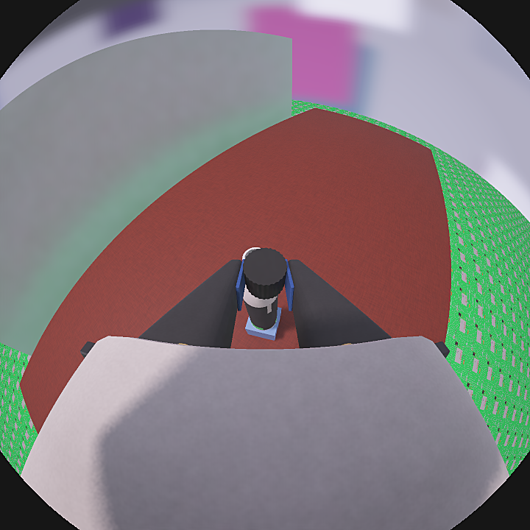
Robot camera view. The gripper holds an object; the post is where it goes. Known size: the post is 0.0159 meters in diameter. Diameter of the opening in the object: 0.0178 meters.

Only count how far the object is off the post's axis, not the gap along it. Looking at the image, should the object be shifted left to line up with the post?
Yes

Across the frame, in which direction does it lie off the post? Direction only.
right

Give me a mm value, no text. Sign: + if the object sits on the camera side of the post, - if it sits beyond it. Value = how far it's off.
18.2
